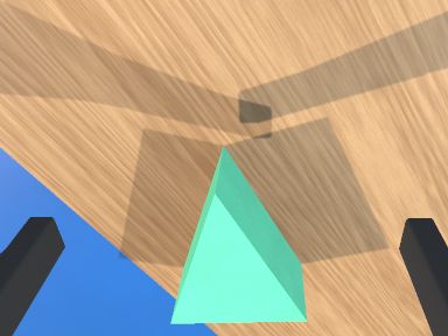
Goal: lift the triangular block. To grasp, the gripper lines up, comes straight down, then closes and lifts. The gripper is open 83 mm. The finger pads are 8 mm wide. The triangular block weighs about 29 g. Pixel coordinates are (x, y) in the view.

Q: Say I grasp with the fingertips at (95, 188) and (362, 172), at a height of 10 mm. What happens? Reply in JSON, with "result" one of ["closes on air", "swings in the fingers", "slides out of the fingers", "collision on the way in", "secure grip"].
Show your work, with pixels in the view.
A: Way in: clear.
The fingers overlap it by 13 mm from their tips.
Width at the pads: 8 mm
Once gripped, the pads press on it about 20° from head-on.
Weight: about 29 g
Center of mass: (234, 256), 32 mm horizontally from the middle of where it's gripped
The pads can hold that.
Answer: {"result": "secure grip"}
